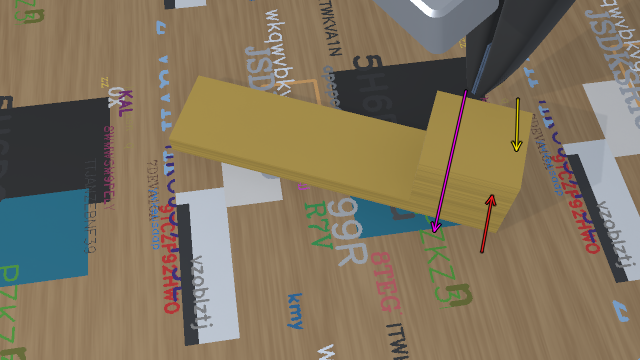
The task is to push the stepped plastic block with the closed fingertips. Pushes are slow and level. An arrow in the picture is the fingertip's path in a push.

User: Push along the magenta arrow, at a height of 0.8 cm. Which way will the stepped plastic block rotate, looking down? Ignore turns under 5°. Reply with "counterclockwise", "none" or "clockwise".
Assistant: clockwise
